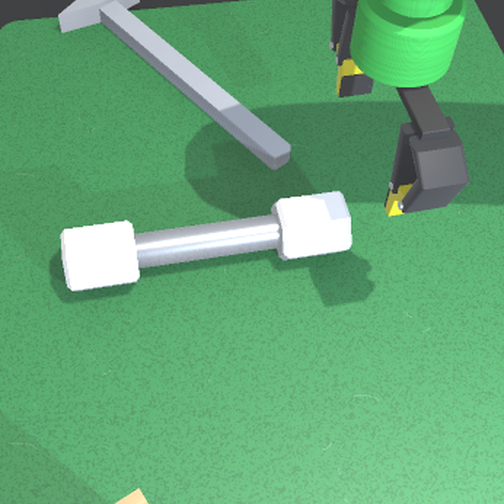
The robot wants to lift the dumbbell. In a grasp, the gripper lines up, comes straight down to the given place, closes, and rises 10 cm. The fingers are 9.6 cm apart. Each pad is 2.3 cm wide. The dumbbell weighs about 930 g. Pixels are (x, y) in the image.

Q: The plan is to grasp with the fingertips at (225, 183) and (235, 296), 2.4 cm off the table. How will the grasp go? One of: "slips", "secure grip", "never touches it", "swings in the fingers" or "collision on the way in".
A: slips
